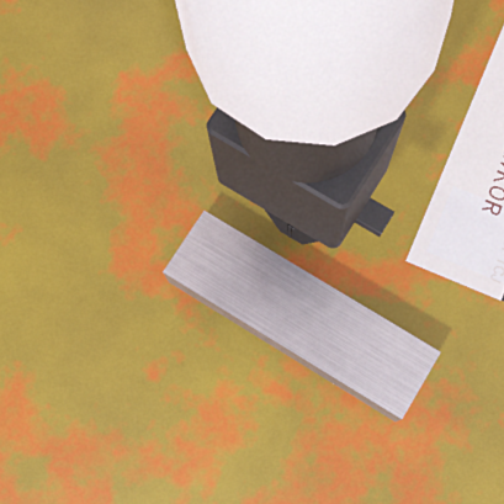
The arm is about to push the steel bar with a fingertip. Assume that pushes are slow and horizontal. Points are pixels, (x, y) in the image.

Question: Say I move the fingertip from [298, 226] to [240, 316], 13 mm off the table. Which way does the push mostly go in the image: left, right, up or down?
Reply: down

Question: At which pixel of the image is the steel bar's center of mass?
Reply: [299, 315]

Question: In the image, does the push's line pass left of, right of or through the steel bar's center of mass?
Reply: Left of it

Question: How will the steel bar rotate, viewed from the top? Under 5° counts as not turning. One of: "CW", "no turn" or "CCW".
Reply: CCW
